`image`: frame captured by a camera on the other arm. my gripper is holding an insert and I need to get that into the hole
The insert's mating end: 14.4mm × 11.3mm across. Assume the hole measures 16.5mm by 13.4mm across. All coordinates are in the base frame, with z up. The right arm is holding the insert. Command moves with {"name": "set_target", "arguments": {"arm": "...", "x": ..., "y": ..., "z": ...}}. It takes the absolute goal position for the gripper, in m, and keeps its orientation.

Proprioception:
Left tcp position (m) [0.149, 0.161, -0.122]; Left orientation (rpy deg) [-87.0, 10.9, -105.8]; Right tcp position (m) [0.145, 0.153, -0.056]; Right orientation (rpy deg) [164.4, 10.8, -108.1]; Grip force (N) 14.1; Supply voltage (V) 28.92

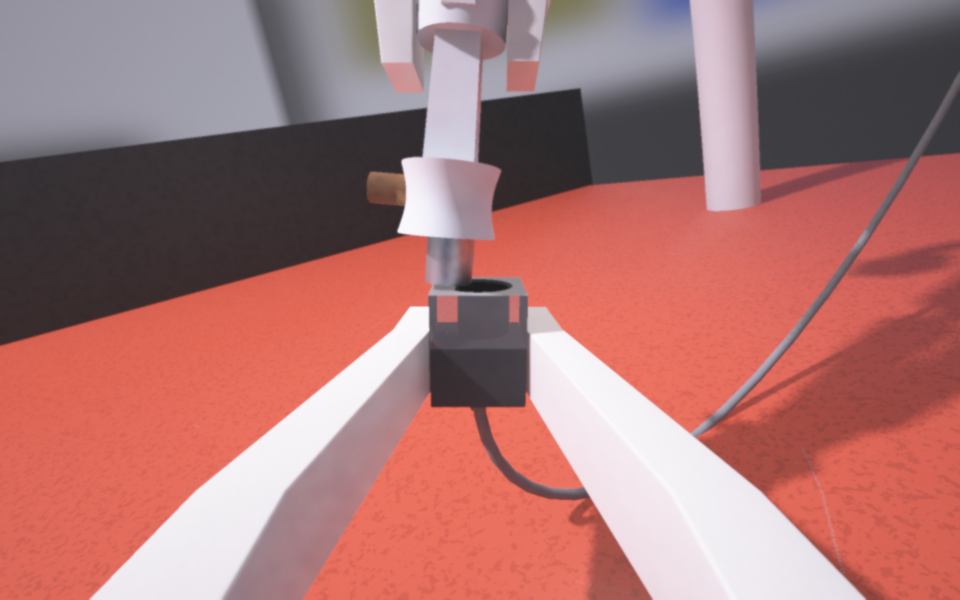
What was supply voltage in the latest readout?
28.92 V
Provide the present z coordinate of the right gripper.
-0.056 m
